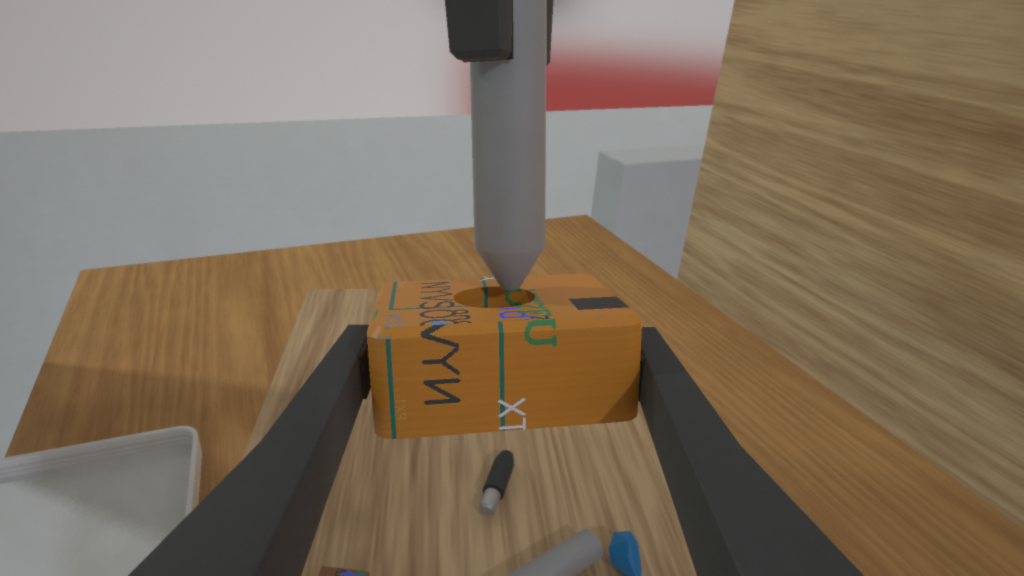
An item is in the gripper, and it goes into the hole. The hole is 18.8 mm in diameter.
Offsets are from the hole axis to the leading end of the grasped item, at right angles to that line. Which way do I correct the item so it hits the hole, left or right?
left
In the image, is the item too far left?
No
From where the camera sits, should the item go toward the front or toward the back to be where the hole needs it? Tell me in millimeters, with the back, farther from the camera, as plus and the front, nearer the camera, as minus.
-3.2 mm
